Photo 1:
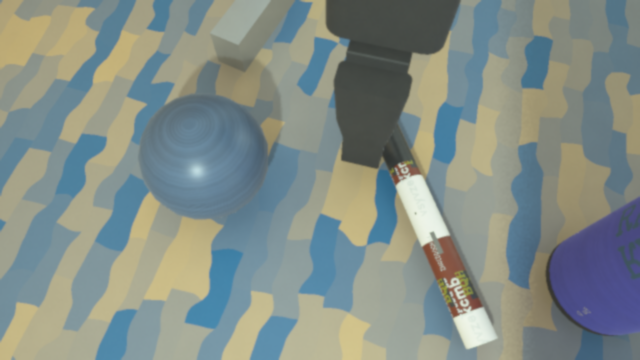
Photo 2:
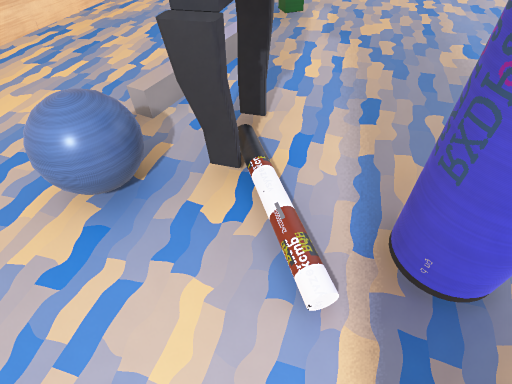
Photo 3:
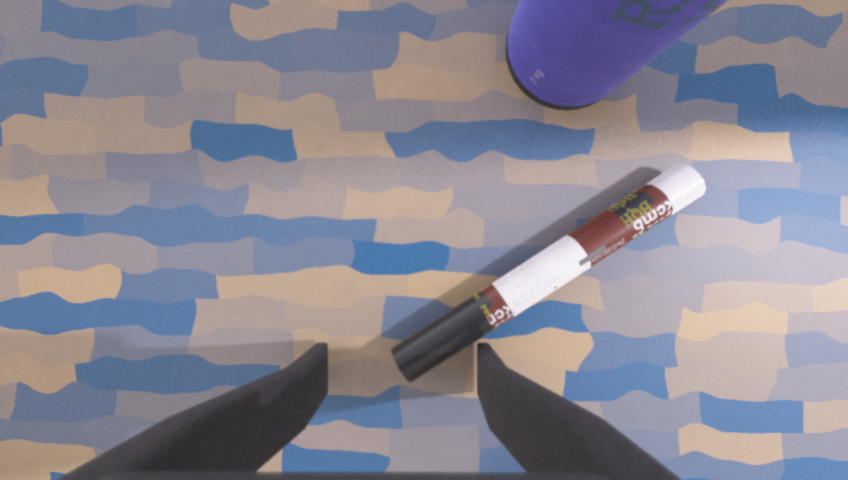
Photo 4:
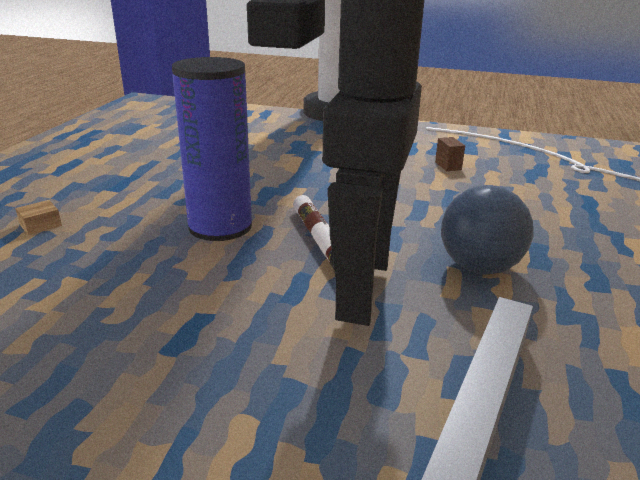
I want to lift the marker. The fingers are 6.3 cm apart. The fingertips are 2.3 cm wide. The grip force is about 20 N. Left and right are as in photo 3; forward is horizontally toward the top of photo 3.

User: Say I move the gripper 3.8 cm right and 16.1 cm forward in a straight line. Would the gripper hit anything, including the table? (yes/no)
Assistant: yes
